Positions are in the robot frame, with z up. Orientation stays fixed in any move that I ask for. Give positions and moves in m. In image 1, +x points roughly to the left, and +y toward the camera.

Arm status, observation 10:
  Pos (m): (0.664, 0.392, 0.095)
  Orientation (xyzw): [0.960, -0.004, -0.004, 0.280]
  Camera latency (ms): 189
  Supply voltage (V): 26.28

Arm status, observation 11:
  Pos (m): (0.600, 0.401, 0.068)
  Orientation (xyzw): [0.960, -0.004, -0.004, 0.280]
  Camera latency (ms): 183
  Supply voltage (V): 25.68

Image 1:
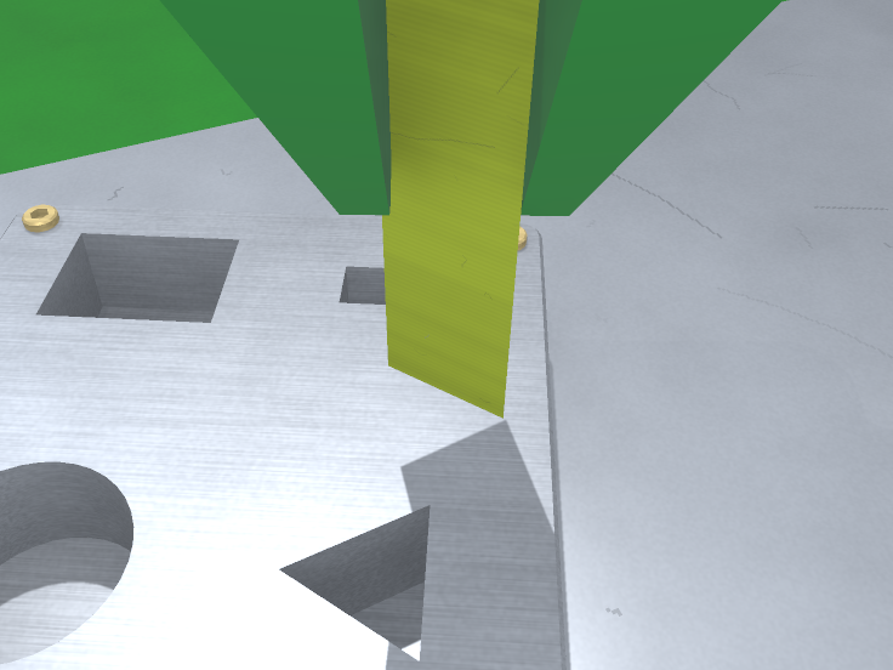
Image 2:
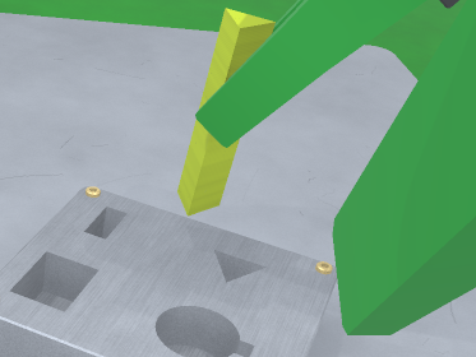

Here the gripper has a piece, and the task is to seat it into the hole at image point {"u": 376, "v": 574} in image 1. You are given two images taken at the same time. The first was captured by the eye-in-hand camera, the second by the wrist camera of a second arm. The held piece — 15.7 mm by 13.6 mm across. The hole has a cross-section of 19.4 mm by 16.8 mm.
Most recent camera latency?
183 ms
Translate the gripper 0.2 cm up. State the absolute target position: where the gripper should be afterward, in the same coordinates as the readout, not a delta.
(0.600, 0.401, 0.070)
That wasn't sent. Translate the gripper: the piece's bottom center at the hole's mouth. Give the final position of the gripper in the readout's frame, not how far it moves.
(0.610, 0.421, 0.055)
